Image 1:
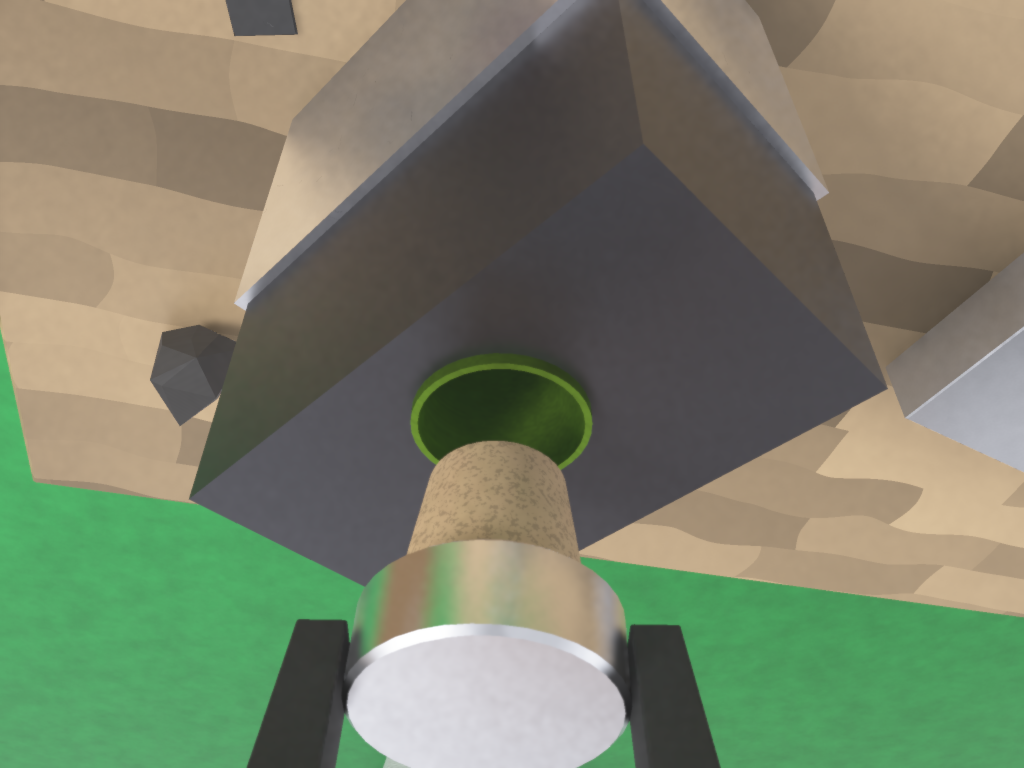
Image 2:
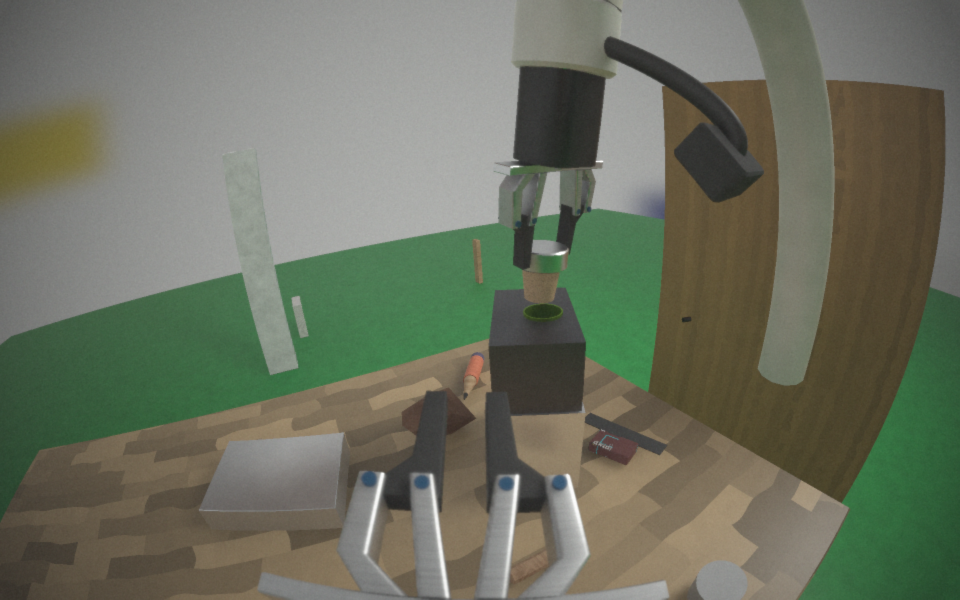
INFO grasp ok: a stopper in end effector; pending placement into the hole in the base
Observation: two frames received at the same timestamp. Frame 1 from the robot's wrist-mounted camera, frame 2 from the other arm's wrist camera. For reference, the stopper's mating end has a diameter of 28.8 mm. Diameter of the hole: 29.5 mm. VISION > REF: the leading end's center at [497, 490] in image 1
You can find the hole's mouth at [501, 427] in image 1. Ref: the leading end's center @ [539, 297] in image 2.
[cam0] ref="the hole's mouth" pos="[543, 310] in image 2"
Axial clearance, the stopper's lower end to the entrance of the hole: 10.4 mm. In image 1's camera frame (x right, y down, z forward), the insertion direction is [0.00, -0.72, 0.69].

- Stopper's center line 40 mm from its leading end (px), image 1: [486, 701]
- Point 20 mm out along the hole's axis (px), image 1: [499, 520]
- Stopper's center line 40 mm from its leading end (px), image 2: [542, 248]
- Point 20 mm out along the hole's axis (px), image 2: [542, 287]
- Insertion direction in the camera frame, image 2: [0.07, 0.94, 0.33]
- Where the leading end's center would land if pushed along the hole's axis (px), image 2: [539, 309]
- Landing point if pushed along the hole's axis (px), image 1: [498, 443]
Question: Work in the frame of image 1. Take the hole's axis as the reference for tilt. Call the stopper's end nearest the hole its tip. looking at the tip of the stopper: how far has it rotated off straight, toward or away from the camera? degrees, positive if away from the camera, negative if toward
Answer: +5°
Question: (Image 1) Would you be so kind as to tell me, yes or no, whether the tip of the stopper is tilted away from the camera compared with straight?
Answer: Yes
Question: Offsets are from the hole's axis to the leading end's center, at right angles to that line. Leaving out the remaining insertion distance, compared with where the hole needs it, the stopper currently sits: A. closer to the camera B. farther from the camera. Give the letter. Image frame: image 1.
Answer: B
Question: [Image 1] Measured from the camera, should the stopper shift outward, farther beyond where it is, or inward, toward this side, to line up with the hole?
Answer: Inward
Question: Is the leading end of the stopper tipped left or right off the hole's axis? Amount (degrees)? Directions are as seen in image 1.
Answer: Right, 1°
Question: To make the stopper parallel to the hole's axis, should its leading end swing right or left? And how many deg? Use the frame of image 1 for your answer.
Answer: Left, 1°
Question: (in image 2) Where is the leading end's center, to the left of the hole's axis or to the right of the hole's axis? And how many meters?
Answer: Left, 0.0029 m
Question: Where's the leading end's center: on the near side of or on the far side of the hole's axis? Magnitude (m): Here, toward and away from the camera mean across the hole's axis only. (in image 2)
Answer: Far side, 0.0033 m
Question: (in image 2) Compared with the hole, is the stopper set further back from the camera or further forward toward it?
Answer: Further back
